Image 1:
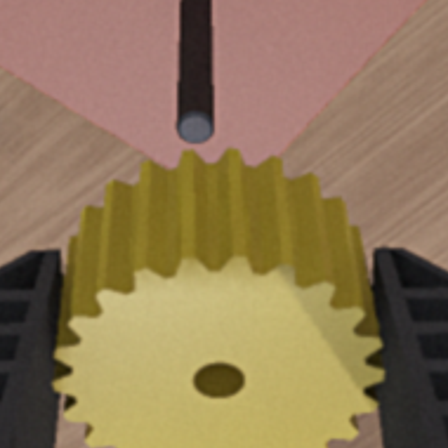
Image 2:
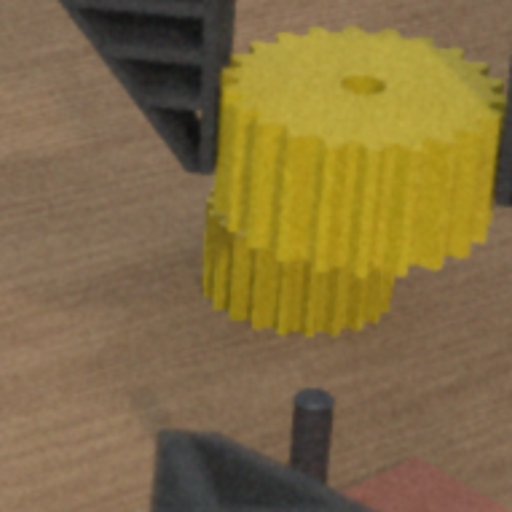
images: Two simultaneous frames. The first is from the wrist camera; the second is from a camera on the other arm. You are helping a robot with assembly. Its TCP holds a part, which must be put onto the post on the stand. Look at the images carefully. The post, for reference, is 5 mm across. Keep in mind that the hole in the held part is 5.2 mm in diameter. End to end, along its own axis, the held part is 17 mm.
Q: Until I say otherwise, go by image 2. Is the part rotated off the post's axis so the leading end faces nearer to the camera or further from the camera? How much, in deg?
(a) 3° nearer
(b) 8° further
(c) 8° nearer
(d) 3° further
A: d
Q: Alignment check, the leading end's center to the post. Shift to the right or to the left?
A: Left
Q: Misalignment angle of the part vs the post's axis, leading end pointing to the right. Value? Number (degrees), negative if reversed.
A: 0
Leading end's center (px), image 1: [215, 266]
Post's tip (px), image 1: [195, 129]
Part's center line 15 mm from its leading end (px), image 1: [218, 368]
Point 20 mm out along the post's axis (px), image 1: [194, 225]
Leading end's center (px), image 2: [350, 206]
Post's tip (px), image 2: [314, 396]
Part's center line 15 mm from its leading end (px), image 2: [361, 96]
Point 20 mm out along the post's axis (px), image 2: [326, 257]
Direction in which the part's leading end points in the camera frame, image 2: [0.05, 0.88, 0.47]
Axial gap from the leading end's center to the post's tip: 27.3 mm
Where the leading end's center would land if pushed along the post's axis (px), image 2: [332, 399]
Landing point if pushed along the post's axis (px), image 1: [213, 130]
